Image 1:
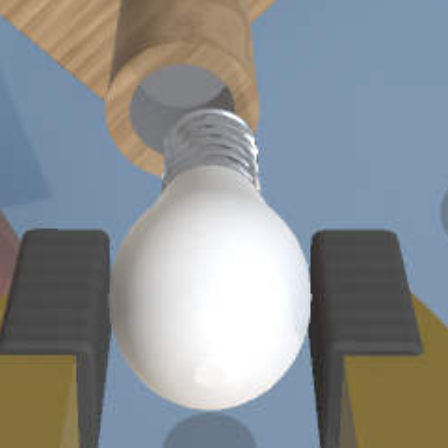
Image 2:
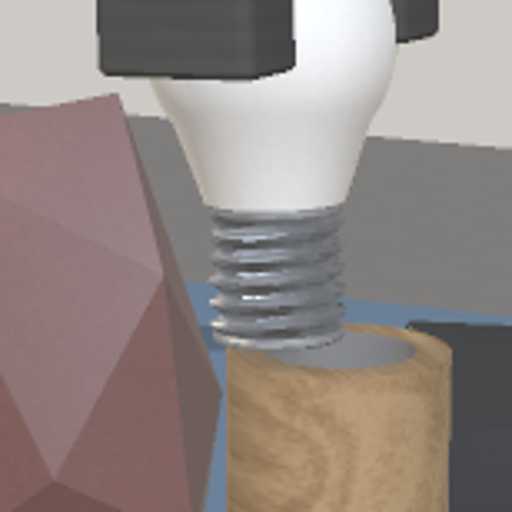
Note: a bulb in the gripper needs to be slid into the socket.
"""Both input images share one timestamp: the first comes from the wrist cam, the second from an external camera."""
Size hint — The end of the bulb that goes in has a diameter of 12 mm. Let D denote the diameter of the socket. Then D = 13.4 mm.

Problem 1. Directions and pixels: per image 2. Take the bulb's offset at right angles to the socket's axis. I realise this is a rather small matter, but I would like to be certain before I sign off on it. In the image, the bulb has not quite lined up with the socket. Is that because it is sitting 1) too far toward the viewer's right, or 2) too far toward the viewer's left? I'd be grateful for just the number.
2
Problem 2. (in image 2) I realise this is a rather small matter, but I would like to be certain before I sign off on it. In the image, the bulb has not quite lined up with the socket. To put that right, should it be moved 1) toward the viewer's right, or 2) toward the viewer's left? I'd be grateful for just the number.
1
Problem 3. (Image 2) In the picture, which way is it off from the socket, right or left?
left
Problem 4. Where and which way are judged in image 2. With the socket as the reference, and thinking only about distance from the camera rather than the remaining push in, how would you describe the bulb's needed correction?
Further from the camera
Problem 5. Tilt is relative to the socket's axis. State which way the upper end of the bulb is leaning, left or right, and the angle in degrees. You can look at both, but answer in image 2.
Left, 2 degrees
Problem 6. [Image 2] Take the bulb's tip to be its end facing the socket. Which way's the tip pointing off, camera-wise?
Toward the camera.
